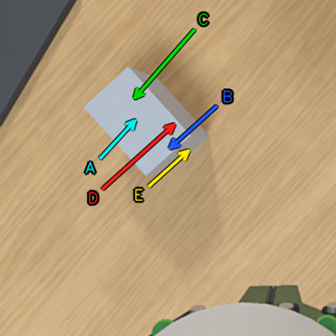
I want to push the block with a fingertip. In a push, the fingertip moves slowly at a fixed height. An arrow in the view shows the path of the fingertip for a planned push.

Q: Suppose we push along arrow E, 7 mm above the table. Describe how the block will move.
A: It slides, and turns counterclockwise by about 35° (seen from above).
